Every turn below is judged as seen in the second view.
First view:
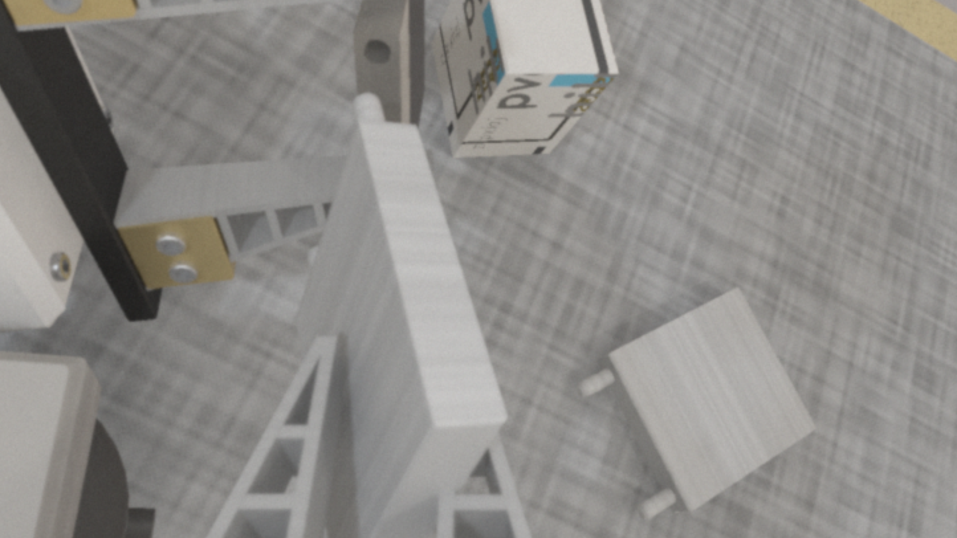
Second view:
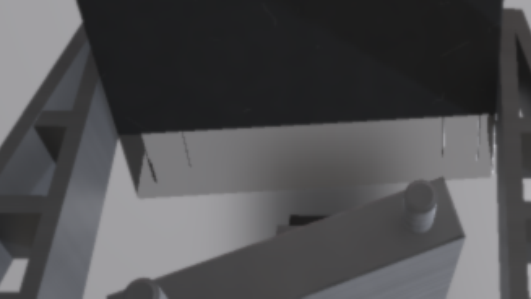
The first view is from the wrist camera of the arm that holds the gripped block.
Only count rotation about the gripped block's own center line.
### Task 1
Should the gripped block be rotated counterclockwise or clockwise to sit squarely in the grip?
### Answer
Clockwise
